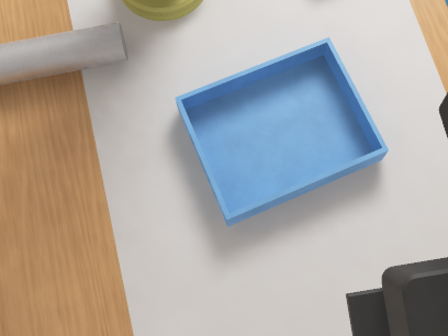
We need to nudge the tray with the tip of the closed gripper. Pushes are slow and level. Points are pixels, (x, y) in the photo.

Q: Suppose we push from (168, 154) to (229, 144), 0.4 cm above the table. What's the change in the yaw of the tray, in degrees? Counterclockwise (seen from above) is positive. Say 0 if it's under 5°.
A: 0
